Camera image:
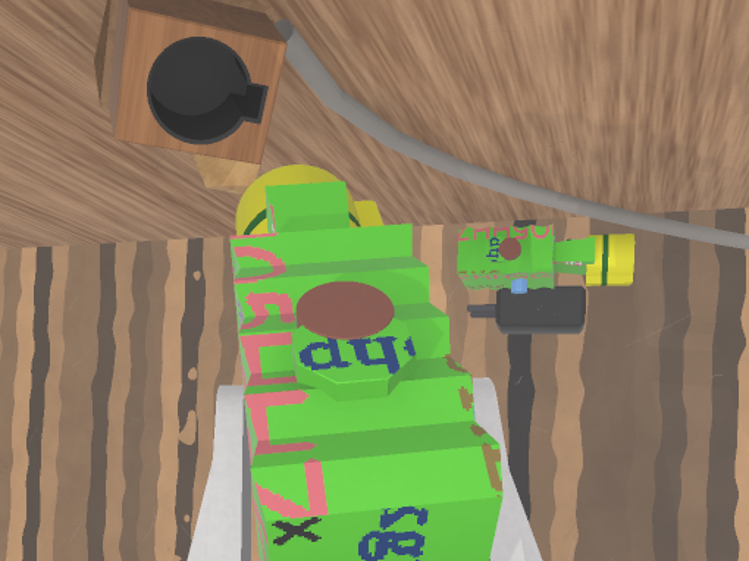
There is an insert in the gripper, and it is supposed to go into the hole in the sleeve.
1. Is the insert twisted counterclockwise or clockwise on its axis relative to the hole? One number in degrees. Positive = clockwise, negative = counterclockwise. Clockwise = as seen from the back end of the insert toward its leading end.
-16
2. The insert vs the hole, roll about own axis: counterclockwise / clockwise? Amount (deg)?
16° counterclockwise
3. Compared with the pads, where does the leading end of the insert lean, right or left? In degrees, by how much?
6° left
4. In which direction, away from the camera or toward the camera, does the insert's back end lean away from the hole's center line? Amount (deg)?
1° away
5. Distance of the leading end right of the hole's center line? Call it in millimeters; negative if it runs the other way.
6.0
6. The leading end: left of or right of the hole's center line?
right
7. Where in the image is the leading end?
x=295, y=218
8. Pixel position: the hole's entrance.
x=200, y=92
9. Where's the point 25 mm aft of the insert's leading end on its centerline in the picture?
x=315, y=317
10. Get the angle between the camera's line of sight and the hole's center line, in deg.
19
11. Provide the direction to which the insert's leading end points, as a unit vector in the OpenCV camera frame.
[-0.14, -0.69, 0.71]
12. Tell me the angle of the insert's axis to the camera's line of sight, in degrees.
30
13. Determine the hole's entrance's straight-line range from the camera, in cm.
18.2 cm
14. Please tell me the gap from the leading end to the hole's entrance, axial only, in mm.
59.9
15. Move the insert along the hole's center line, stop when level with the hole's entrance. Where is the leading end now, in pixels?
x=230, y=87
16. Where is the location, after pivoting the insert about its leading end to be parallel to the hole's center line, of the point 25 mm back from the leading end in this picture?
x=338, y=305
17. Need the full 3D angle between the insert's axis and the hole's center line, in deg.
8
